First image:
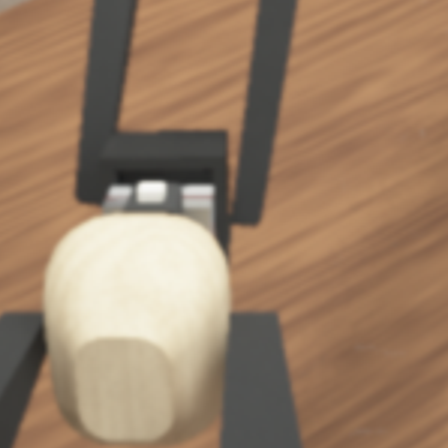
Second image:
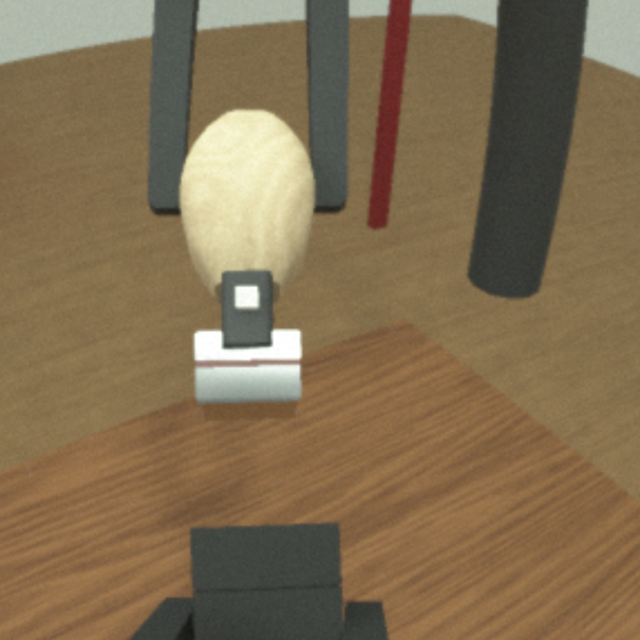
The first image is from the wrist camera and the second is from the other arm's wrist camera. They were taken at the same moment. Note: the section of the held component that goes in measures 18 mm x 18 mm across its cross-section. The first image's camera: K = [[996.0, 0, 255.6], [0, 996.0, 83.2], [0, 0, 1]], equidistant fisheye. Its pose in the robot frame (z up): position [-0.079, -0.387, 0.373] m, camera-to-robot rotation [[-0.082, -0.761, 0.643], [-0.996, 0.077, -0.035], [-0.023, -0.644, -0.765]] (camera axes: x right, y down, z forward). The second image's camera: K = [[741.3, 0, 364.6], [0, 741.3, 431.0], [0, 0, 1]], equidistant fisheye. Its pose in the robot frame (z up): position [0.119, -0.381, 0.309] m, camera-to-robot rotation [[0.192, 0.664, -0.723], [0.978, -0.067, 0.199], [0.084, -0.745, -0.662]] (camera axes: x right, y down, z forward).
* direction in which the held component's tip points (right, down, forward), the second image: [0.05, 0.99, -0.15]
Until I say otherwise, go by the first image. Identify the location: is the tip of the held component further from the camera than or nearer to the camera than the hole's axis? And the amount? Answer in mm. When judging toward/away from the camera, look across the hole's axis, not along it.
4 mm nearer
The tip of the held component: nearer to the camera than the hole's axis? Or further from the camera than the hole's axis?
nearer
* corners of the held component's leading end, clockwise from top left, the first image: (114, 188), (210, 187), (213, 277), (120, 277)
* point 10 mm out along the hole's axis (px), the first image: (159, 234)
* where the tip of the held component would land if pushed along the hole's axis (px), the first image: (173, 198)
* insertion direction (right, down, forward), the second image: [0.05, 0.99, -0.15]
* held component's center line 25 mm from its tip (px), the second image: (247, 282)
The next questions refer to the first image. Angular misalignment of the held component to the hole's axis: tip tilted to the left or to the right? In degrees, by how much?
0 deg
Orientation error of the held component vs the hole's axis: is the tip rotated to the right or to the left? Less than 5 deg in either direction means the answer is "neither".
neither
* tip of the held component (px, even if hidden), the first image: (164, 233)
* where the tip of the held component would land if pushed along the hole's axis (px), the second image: (252, 527)
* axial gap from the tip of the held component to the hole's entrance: 21 mm
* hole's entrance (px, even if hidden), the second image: (264, 527)
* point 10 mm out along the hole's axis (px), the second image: (262, 473)
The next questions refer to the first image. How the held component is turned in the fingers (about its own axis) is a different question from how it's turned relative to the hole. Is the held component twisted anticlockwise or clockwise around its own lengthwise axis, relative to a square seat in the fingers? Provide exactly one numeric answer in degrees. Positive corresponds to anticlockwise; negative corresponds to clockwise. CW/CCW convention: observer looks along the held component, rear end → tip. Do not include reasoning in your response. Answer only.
0
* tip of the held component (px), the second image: (249, 411)
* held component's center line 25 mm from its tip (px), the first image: (150, 286)
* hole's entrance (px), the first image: (164, 217)
